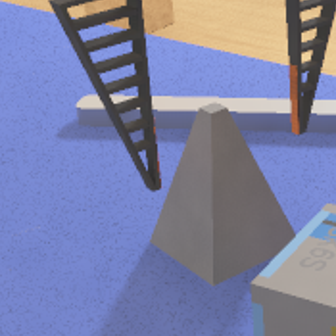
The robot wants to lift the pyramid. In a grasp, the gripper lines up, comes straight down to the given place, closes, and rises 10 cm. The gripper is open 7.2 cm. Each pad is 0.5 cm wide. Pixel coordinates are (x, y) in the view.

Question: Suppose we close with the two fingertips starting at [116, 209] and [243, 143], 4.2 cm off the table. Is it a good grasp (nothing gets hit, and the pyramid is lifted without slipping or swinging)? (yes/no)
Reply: yes
